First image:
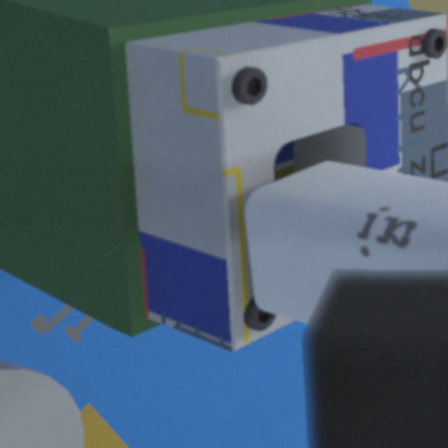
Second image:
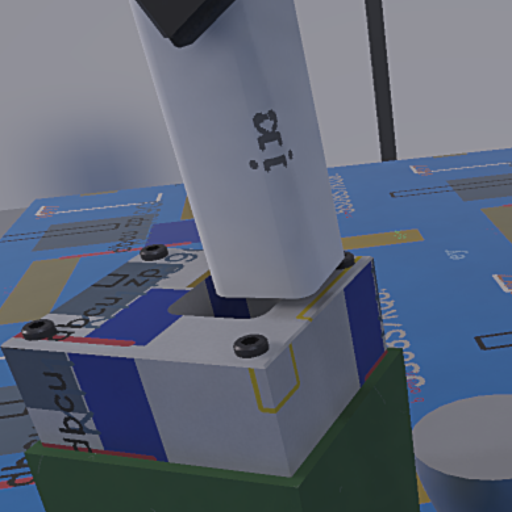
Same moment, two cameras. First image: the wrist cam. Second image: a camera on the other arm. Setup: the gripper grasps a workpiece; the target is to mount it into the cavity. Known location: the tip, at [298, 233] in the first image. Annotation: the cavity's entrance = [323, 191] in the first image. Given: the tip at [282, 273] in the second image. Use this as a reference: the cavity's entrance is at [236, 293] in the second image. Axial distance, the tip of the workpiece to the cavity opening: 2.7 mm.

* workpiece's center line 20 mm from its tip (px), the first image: [383, 253]
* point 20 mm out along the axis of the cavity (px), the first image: [405, 212]
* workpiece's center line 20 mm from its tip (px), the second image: [258, 180]
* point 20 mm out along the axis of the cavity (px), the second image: [213, 199]
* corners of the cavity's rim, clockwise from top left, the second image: [159, 313], [217, 269], [309, 273], [259, 320]
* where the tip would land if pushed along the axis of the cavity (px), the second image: [284, 285]
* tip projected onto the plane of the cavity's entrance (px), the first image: [288, 230]
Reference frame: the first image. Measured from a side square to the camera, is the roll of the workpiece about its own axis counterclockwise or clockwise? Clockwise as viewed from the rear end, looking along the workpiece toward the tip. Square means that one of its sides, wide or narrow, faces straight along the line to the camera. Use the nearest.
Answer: counterclockwise
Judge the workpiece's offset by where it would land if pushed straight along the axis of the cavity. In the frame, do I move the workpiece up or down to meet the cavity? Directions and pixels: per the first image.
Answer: up
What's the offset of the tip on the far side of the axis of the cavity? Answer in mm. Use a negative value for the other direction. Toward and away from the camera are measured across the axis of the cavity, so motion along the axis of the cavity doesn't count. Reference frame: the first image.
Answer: -5.5
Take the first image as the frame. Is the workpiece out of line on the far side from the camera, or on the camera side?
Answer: On the camera side, 5.5 mm.
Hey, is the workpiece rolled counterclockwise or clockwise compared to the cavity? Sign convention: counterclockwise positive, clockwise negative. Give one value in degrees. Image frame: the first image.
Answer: +3
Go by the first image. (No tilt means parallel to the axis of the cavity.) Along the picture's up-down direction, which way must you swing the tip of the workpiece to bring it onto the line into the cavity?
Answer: Upward
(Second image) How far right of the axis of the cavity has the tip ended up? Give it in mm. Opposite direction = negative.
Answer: +10.0
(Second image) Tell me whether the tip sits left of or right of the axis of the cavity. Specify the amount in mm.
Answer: 10.0 mm right
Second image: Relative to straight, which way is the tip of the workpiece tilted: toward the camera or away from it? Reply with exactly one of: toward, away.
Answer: away
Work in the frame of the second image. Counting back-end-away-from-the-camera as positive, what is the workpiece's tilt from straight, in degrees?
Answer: -2 degrees
